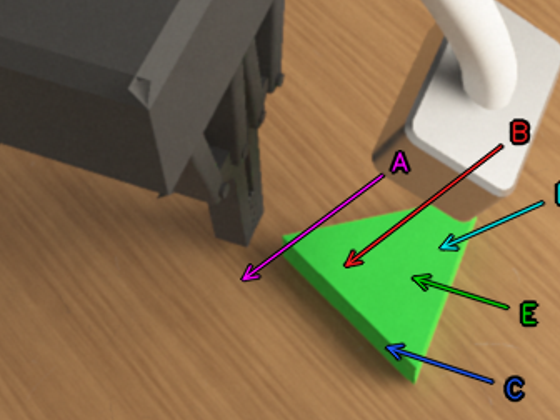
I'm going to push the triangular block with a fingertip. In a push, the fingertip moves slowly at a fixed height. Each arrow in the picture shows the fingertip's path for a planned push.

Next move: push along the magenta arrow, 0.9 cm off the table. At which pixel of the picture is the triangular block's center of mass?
(392, 273)

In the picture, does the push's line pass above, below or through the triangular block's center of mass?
Above it

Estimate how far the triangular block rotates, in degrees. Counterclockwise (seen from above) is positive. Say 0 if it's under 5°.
18
